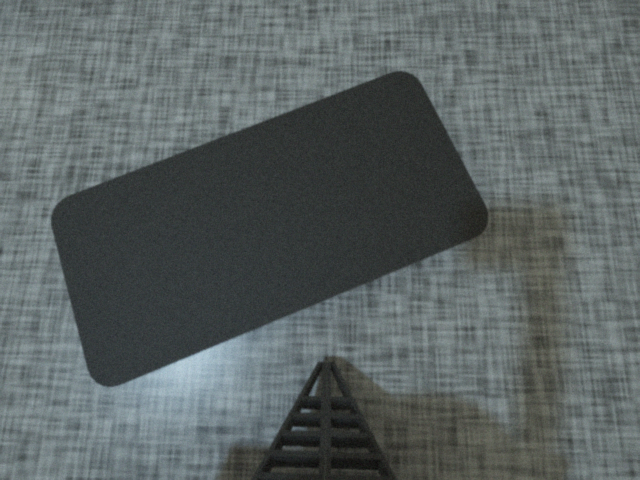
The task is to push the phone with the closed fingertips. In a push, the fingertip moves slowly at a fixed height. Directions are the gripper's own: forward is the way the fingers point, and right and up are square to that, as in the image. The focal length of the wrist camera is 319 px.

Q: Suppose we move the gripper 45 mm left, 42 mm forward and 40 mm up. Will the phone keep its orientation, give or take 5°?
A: No.
